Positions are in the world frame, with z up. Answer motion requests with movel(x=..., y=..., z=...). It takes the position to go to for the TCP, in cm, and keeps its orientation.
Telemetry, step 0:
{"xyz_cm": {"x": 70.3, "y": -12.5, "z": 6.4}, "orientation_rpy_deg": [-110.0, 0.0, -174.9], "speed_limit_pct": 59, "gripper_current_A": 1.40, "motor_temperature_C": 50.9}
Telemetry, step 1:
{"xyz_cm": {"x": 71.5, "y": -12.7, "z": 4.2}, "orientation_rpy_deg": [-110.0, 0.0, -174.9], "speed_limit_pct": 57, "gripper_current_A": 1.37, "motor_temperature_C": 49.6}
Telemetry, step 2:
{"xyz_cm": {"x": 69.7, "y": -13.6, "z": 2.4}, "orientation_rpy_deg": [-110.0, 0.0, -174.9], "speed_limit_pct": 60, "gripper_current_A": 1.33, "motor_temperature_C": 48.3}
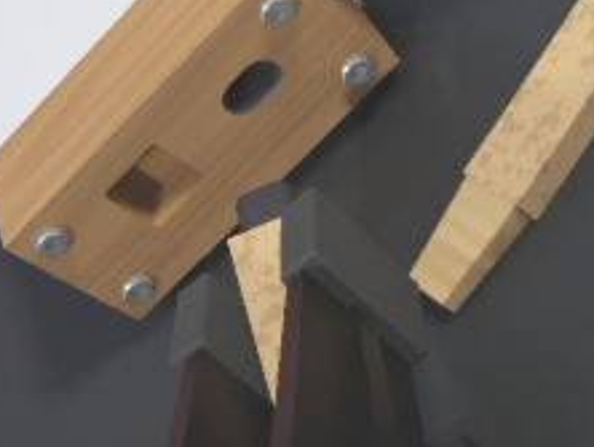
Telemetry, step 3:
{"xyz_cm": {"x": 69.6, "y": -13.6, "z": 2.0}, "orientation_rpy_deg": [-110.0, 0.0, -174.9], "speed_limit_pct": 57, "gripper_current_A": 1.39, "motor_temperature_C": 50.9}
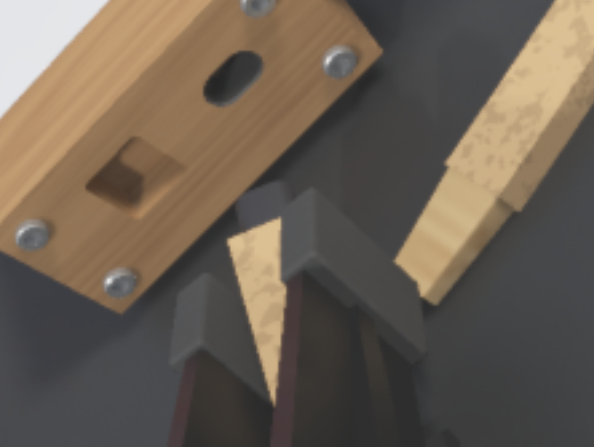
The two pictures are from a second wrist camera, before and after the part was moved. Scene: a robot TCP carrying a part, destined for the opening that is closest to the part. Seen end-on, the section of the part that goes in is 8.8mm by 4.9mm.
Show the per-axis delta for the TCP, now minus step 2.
{"x": -0.1, "y": 0.0, "z": -0.4}
